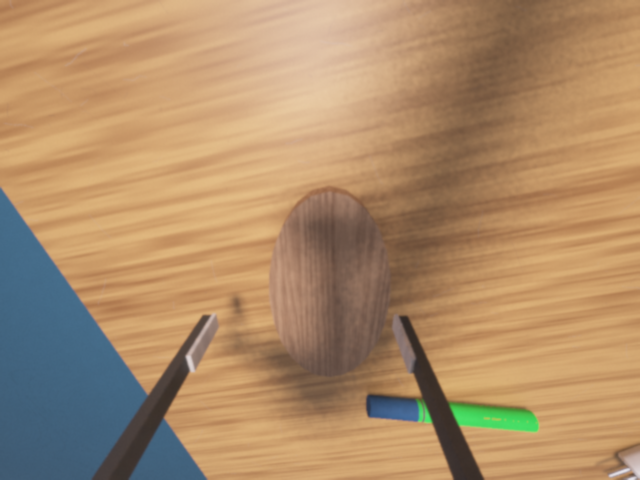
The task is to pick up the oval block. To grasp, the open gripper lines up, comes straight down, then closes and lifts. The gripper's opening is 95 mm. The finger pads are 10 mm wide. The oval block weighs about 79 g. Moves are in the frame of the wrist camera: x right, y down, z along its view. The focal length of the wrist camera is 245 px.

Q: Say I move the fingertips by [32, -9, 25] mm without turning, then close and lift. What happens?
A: A finger hits the oval block on the way in.
